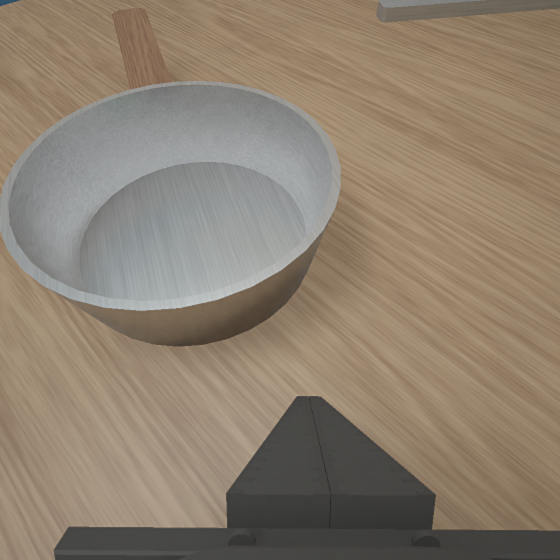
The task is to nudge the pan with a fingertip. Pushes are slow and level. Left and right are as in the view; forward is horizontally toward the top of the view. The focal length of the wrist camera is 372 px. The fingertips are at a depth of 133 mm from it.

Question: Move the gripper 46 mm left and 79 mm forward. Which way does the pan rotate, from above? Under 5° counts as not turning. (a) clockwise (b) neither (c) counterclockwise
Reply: b

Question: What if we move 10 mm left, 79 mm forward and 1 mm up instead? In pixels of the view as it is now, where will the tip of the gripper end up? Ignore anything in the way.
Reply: [280, 242]

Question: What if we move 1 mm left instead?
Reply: [306, 414]

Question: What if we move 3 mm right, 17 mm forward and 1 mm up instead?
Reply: [313, 366]
